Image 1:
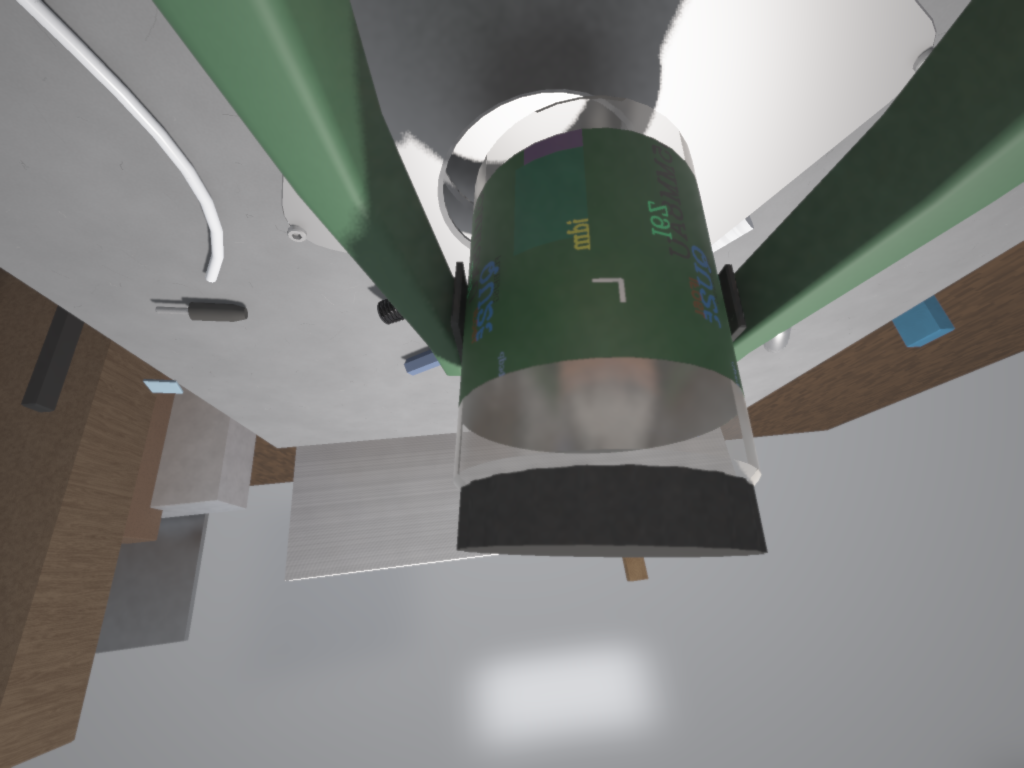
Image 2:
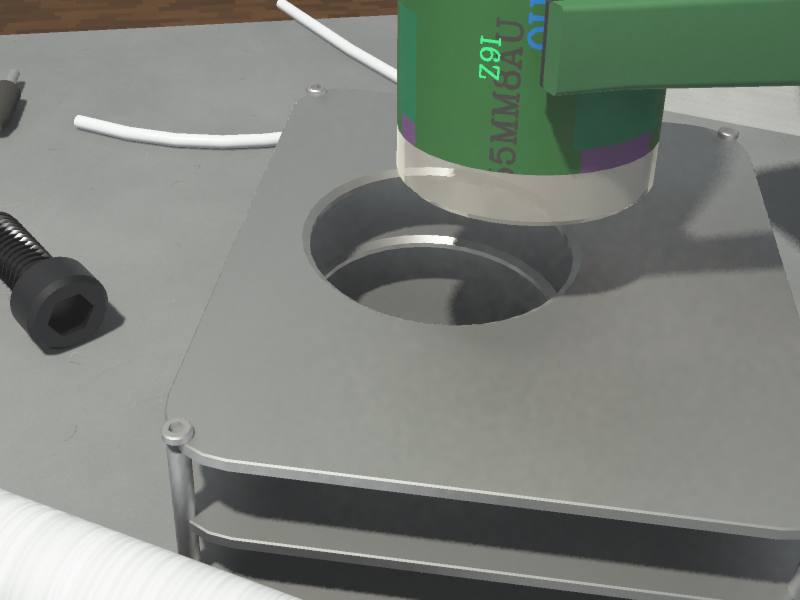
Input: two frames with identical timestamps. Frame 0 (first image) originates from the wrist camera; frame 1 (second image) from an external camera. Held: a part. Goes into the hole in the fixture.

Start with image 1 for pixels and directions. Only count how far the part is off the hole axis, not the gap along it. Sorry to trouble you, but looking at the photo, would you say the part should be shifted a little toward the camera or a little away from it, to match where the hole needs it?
away
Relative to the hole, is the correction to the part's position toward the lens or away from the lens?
Away from the lens
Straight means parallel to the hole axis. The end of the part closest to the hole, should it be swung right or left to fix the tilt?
It should be swung left.
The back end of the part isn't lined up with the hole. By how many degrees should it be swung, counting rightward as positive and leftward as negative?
+7.6°
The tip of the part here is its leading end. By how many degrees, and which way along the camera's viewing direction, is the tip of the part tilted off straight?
2.1° away from the camera
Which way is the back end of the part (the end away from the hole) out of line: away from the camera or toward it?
Toward it
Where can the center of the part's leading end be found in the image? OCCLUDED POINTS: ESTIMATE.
(579, 199)
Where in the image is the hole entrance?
(540, 196)
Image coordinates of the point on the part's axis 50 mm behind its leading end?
(588, 339)
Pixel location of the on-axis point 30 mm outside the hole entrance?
(553, 260)
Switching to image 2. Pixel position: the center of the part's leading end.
(523, 173)
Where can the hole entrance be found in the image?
(442, 238)
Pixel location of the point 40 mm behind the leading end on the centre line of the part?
(534, 17)
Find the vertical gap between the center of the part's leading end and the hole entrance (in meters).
0.0220 m
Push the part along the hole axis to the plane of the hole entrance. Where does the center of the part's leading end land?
(513, 244)
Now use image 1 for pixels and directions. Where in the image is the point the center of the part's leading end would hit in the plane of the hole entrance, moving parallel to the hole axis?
(567, 151)
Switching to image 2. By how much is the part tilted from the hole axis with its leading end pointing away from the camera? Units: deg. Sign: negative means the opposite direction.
-6.9
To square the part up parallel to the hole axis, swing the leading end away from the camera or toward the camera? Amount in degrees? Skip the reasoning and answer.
away, 6.9°
